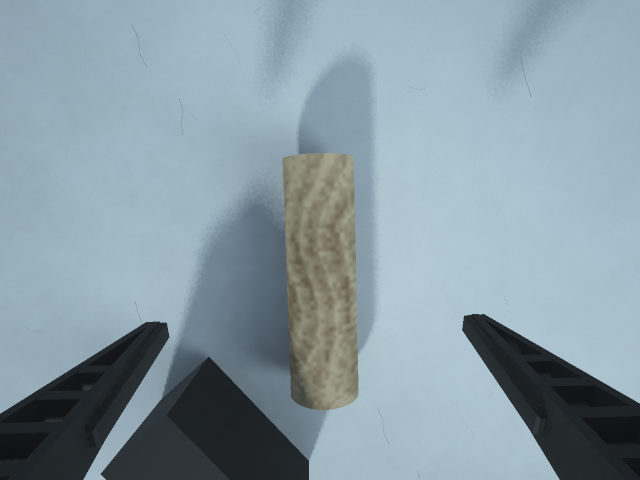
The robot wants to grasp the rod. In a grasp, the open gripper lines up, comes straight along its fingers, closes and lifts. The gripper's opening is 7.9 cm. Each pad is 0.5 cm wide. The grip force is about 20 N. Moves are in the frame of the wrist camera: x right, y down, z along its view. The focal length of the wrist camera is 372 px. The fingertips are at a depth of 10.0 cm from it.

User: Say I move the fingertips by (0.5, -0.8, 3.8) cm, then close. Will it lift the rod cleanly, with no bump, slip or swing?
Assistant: Yes.

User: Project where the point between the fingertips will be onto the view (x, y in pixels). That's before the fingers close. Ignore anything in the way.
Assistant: (330, 279)

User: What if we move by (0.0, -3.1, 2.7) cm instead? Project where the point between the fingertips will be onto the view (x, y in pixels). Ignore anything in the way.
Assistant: (317, 216)
